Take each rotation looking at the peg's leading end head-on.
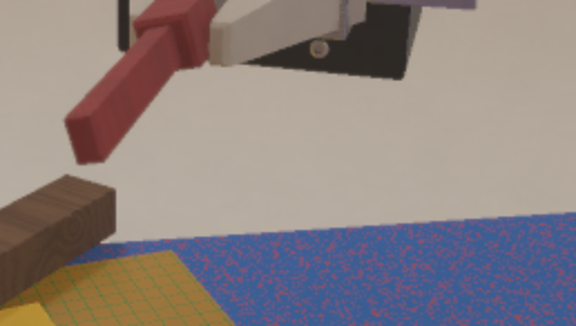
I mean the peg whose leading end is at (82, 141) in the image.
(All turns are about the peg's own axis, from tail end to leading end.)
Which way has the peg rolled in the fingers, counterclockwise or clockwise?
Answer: Counterclockwise
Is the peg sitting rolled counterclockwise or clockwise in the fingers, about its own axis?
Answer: Counterclockwise
